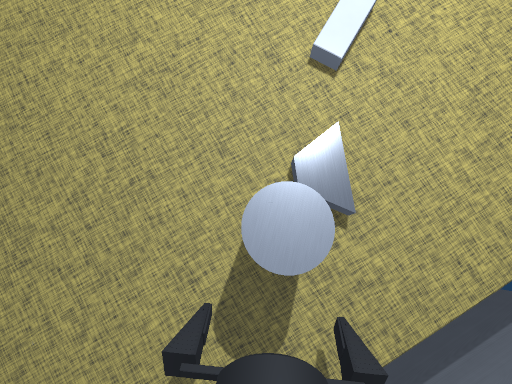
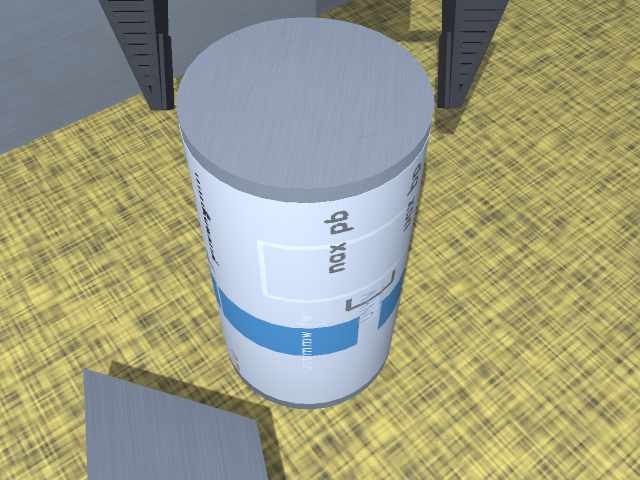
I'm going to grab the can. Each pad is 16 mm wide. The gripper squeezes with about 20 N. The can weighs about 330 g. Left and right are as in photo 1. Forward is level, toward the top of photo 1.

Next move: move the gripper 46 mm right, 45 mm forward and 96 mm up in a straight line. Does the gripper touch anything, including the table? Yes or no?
No
